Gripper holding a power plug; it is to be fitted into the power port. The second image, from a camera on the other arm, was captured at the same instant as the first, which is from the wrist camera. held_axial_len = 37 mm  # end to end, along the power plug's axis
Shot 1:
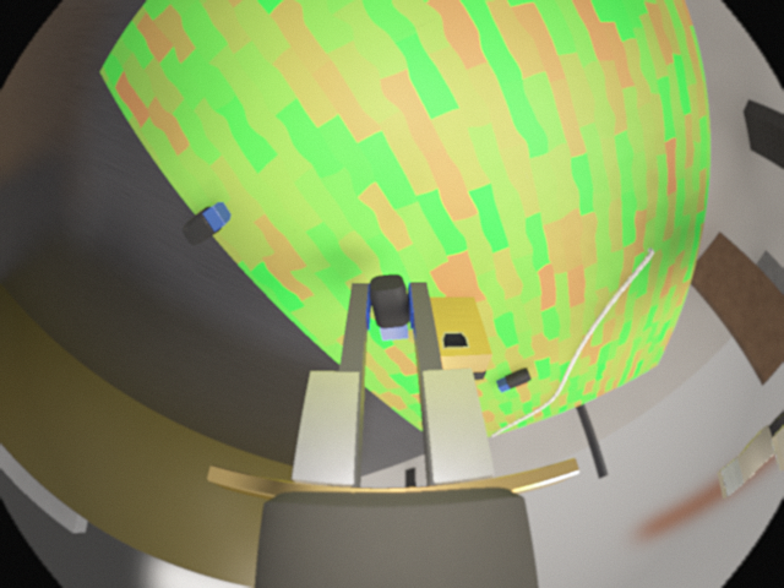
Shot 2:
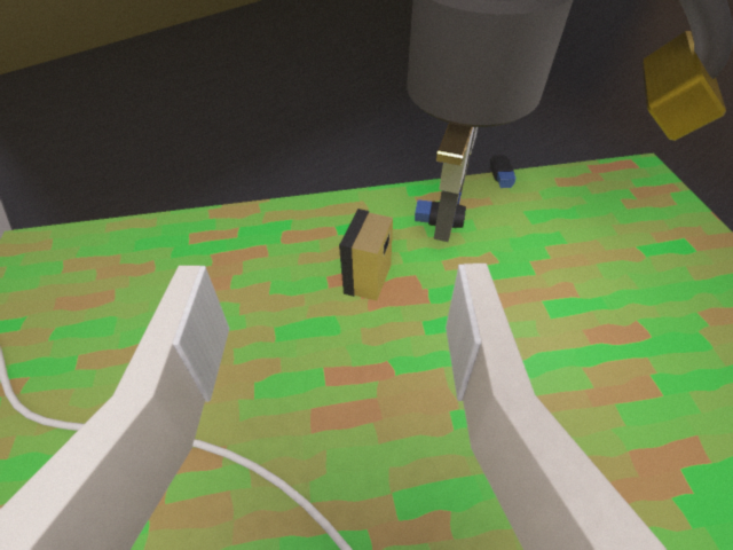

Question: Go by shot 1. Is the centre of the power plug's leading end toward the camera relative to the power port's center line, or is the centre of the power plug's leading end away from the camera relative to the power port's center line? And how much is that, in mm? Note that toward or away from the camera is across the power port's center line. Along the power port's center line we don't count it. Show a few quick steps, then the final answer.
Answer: Shot 1: tip at [395, 332], power port at [454, 340]
Shot 2: tip at [415, 211], power port at [386, 244]
Let g be the gap along the axis, d the offset away from shot 1's camera, and s the offset to the right in shot 1
s ≈ -36.3 mm
In shot 1 it looks -3.6 mm out along the axis: 0.67 g + 0.74 d + 0.12 s = -3.6
In shot 2 it looks 16.5 mm out along the axis: 0.98 g + 0.11 d - 0.15 s = 16.5
Solving: g = 12.4 mm, d = -10.2 mm
Answer: 10.2 mm toward
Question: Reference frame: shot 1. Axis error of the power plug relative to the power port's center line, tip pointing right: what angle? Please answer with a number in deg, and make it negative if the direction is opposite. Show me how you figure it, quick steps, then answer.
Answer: Tip at [395, 332]
30 mm back along its center line: [388, 293]
If it were straight, that would be at [395, 292]
The difference has a component of 6.4 px left
At about 1.97 px/mm, that's 6.4 / 1.97 = 3.2 mm
Its rear end leans asin(3.2 / 30) = 6° that way, so its tip points right
Answer: 6
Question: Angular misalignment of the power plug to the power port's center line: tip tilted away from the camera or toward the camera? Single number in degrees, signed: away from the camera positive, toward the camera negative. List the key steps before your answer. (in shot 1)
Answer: Tip at [395, 332]
30 mm back along its center line: [388, 293]
If it were straight, that would be at [395, 292]
The difference has a component of 1.5 px toward the camera
At about 1.3 px/mm, that's 1.5 / 1.3 = 1.2 mm
Its rear end leans asin(1.2 / 30) = 2° that way, so its tip points away from the camera
Answer: 2
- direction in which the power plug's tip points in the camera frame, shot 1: [0.12, 0.75, 0.65]
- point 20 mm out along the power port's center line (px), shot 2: [412, 250]
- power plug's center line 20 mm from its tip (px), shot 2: [441, 214]
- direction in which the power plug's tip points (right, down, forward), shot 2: [-0.97, -0.14, 0.17]
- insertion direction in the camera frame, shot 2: [-0.94, -0.24, 0.23]
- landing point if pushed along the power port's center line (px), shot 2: [400, 208]
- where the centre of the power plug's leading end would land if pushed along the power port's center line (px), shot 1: [395, 345]
